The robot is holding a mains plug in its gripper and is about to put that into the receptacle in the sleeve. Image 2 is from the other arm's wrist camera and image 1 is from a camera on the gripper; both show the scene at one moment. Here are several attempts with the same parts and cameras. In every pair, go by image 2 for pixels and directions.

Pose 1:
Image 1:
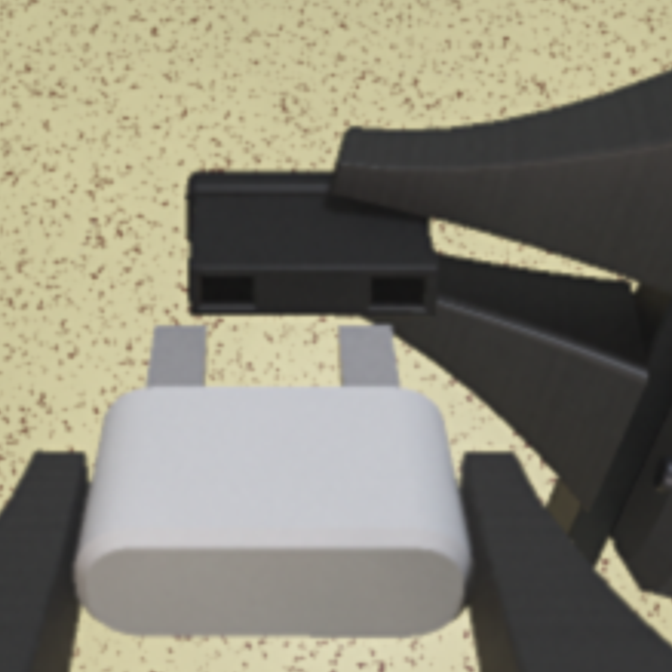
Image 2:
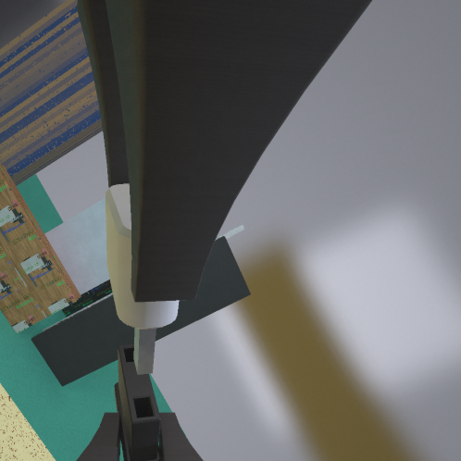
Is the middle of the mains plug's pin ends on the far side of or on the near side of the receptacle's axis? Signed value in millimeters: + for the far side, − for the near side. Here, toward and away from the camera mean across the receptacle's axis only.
+5
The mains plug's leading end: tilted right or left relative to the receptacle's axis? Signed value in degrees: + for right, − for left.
0
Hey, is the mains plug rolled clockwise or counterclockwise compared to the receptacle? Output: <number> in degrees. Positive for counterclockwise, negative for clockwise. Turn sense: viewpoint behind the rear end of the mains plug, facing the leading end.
0
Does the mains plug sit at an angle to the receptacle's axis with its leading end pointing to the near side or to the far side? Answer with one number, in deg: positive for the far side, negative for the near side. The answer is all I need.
0
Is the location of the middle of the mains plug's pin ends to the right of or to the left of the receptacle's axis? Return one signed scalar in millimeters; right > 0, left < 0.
-1

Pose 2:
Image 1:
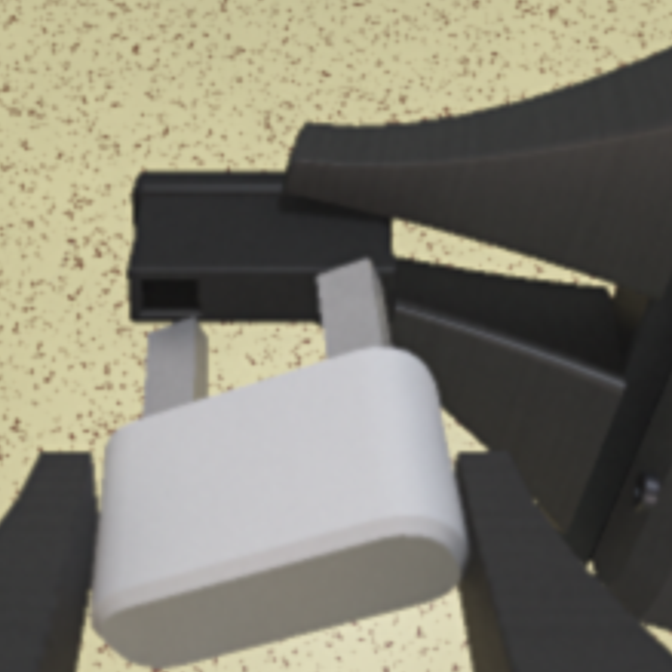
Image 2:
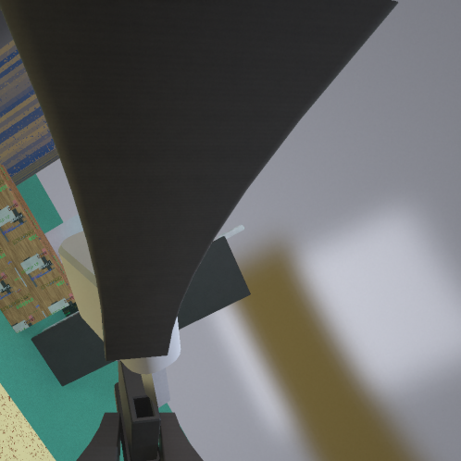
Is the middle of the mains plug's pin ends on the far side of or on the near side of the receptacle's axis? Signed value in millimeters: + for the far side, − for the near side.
0
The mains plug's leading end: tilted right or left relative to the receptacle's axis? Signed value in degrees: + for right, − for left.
+10
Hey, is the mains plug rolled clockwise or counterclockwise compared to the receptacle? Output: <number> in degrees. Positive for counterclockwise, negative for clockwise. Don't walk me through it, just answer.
+23
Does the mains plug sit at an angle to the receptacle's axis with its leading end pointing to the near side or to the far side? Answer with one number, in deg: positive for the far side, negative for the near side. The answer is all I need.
+4
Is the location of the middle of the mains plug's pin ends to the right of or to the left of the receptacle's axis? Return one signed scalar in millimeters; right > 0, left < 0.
0

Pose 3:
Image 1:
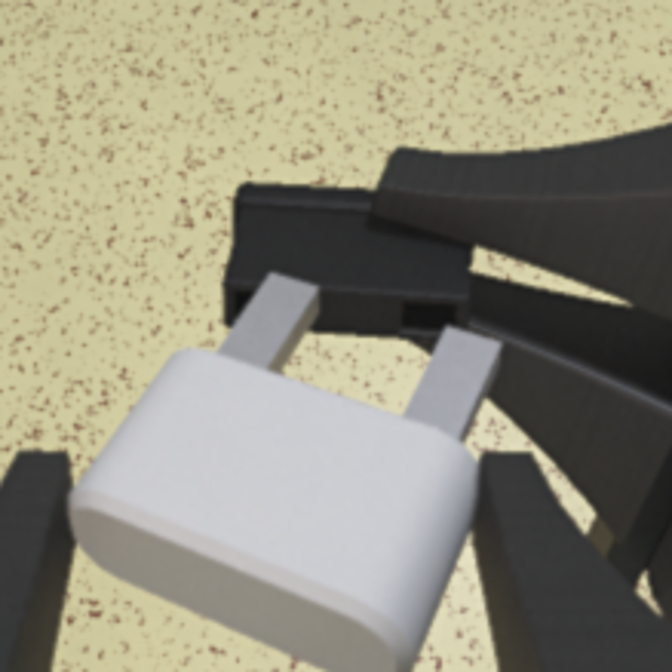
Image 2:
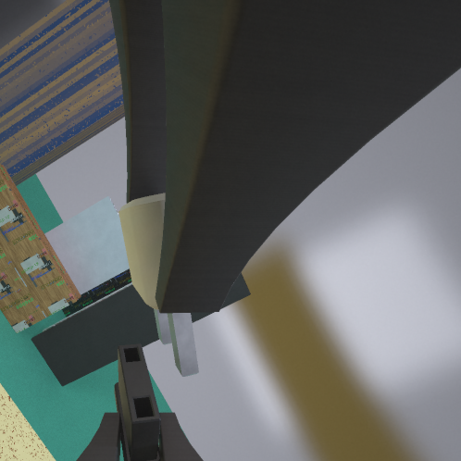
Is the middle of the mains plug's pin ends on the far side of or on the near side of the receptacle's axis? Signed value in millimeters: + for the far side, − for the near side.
-3
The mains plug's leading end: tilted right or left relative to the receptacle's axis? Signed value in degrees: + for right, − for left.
+14
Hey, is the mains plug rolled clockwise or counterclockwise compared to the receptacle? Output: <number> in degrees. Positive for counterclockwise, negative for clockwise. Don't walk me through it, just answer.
0
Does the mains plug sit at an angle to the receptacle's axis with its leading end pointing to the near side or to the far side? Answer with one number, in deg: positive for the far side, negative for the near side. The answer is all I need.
-17
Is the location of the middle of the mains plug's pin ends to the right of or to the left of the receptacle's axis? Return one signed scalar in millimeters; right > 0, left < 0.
+11

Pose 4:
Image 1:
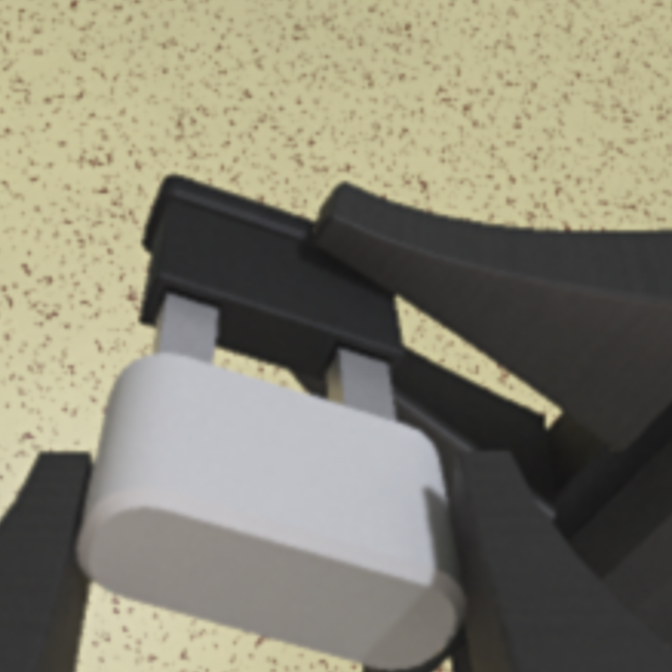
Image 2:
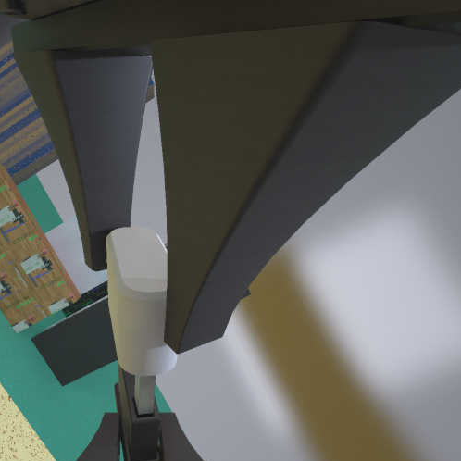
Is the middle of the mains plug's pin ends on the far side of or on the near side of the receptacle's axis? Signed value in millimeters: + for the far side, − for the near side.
0
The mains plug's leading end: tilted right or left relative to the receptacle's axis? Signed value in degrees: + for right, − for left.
0
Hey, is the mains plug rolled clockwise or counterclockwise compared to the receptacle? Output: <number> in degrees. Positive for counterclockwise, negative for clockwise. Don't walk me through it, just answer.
0
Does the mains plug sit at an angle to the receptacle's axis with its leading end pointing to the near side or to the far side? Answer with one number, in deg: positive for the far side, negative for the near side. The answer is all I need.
0
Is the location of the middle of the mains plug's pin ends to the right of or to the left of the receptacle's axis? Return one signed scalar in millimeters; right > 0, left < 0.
0
